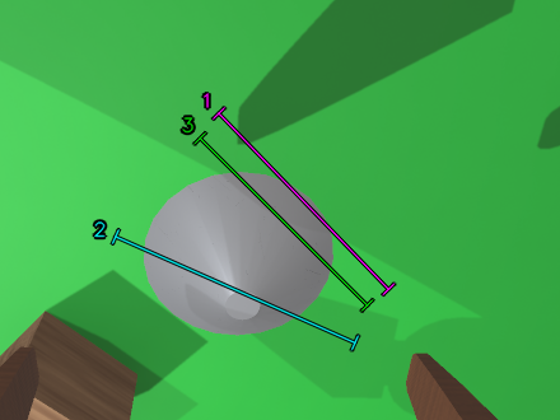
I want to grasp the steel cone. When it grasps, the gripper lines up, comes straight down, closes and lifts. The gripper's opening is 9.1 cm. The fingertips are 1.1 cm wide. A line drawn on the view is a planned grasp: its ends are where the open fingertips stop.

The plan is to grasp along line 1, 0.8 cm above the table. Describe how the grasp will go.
The fingers miss it, and close on air.
